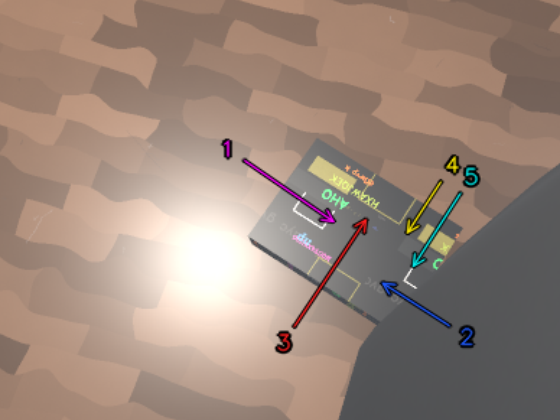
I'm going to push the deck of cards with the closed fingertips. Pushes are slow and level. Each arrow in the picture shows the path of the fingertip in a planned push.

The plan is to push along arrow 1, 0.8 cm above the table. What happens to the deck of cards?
It slides along with almost no turn.
